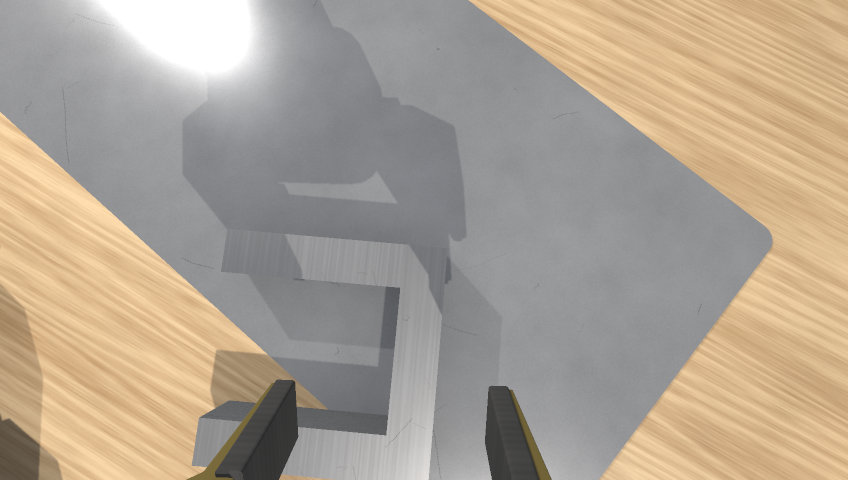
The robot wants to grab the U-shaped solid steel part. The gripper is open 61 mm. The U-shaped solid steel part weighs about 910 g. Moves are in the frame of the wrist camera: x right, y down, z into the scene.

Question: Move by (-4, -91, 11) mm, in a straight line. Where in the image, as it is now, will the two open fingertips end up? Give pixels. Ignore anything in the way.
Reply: (296, 137) and (470, 141)

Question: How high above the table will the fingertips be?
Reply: 61 mm

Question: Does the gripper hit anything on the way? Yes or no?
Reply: No

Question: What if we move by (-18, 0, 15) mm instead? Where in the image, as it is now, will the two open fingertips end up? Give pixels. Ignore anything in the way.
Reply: (261, 391) and (430, 396)

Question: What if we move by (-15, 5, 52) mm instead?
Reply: (302, 371) and (436, 374)

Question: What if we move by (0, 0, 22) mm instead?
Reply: (315, 384) and (477, 389)
